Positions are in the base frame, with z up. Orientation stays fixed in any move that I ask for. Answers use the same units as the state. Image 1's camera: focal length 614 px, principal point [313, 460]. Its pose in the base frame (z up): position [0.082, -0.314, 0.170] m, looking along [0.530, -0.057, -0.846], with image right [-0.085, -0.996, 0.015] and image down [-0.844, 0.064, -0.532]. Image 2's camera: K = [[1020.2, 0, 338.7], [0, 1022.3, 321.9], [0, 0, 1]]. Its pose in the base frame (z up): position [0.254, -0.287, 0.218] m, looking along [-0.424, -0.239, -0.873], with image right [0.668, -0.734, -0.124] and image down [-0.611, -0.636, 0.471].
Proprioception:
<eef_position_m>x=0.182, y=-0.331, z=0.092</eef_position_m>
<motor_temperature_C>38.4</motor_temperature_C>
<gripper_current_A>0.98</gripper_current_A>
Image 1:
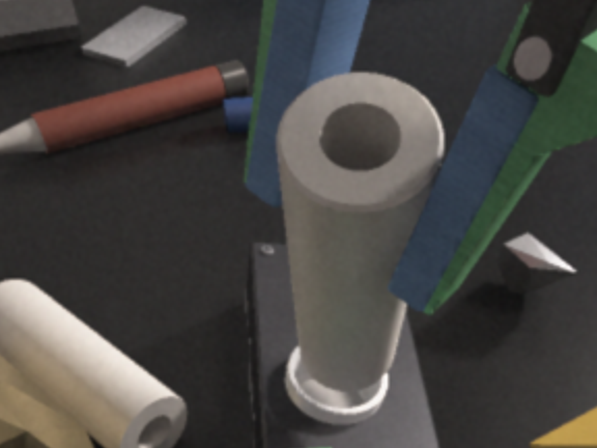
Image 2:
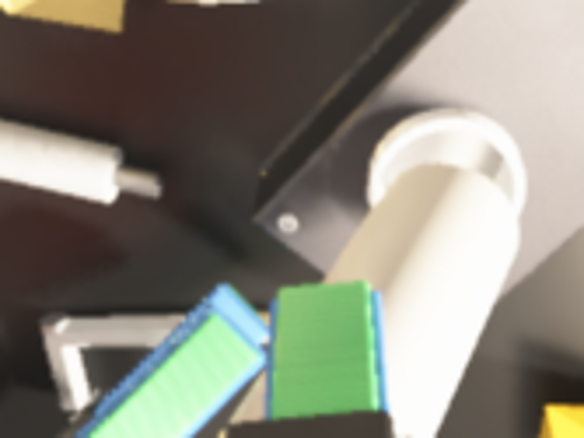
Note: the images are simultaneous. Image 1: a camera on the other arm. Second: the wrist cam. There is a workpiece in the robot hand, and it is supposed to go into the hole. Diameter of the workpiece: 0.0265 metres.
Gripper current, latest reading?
0.98 A
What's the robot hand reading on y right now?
-0.331
